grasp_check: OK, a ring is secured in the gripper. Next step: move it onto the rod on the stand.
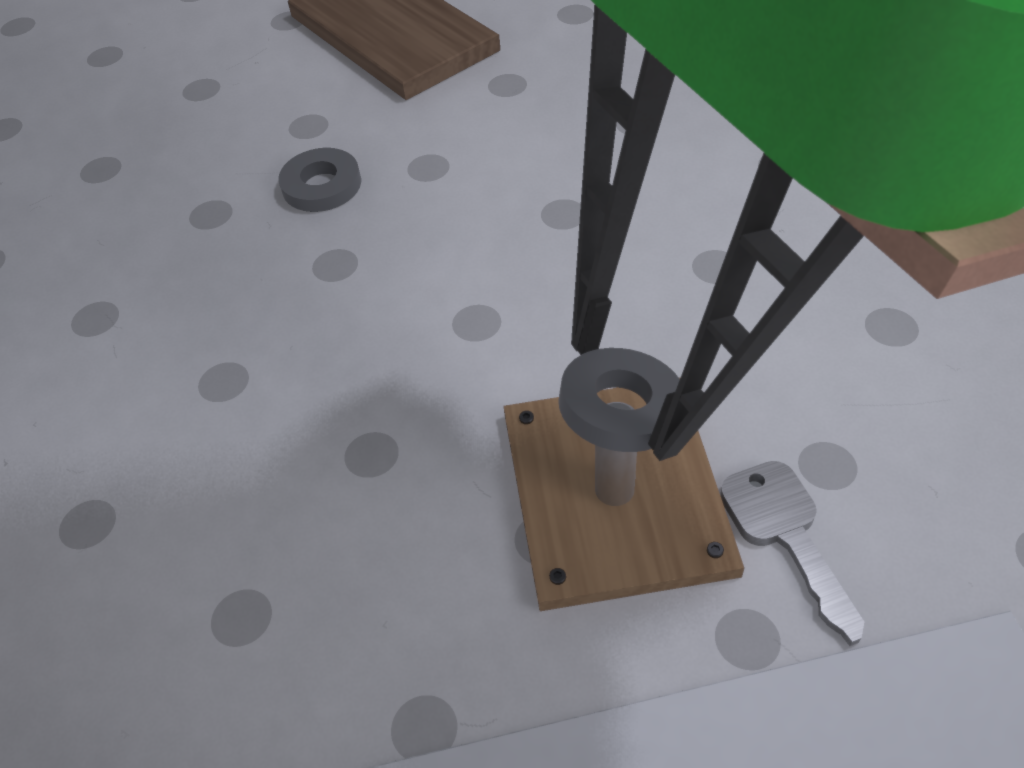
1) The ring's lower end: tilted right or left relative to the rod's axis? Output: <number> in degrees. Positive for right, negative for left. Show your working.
Lower end at (619, 407)
10 mm back along its center line: (627, 374)
If it were straight, that would be at (620, 379)
The difference has a component of 6.2 px right
At about 4.71 px/mm, that's 6.2 / 4.71 = 1.3 mm
Its top leans asin(1.3 / 10) = 7° that way, so its lower end points left
So: -7
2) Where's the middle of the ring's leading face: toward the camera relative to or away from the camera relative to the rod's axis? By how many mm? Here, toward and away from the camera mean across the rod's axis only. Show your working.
Lower end at (619, 407), rod at (617, 416)
Gap along the axis ≈ 2.9 mm
Pushed straight on, it lands at (619, 414)
Its miss has a component of 1.9 px away from the camera
Scale that way ≈ 3.61 px/mm
Offset = 1.9 / 3.61 = 0.5 mm
So: 0.5 mm away
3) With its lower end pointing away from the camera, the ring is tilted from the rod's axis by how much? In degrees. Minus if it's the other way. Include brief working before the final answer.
If it were straight, the ring would be seen about 37° from end-on
It's seen about 46° from end-on
Its top leans 46 - 37 = 9° away from the camera, so its lower end points toward the camera
So: -9
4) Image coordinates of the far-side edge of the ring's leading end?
(619, 366)
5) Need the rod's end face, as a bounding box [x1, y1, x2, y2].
[599, 402, 634, 430]
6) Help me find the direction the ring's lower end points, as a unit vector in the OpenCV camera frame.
[-0.08, 0.72, 0.69]
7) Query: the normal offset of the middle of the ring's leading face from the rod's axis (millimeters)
0.7
